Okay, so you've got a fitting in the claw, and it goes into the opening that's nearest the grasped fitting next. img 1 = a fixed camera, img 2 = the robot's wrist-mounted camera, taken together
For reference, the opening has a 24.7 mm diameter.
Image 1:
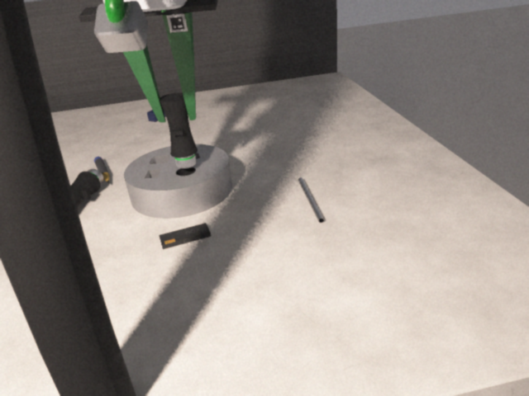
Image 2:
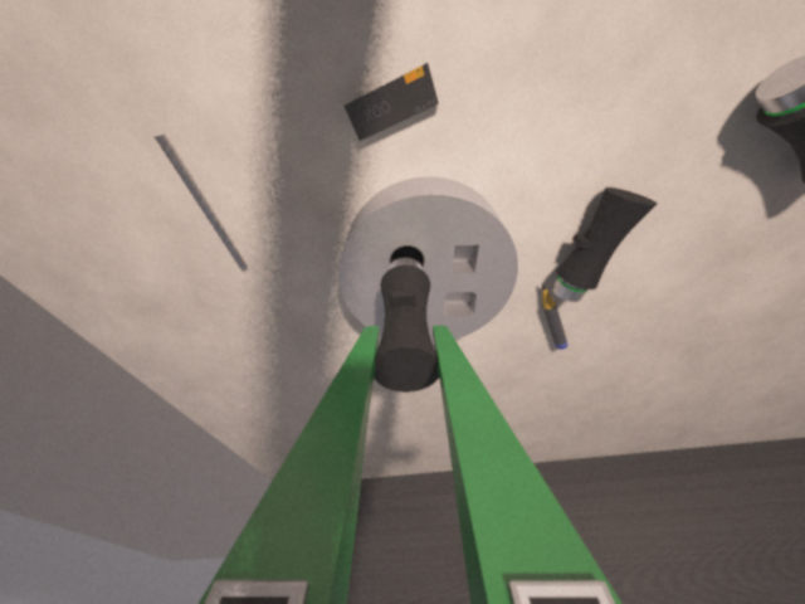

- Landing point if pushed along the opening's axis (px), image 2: (405, 266)
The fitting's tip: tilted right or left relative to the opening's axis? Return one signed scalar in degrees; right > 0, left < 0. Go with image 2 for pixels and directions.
0
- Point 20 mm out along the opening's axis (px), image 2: (407, 277)
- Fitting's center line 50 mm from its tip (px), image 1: (179, 125)
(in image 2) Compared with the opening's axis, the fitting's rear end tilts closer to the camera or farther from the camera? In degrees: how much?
0 deg
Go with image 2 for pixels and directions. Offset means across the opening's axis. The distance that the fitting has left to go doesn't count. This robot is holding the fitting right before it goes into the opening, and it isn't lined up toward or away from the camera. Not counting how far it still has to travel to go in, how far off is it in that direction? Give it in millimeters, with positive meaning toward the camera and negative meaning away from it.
-4.7 mm
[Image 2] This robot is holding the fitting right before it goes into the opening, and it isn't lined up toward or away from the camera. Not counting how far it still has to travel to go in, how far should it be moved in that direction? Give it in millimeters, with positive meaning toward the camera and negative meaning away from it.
+4.7 mm
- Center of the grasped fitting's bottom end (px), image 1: (186, 164)
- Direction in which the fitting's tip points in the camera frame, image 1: [0.09, 0.86, 0.50]
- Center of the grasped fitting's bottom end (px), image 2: (405, 272)
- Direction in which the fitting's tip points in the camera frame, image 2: [0.00, -0.63, 0.78]
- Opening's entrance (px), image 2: (407, 261)
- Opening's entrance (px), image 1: (185, 171)
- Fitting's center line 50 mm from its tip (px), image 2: (405, 322)
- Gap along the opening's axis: 7.5 mm
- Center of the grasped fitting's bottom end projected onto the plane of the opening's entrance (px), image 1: (187, 169)
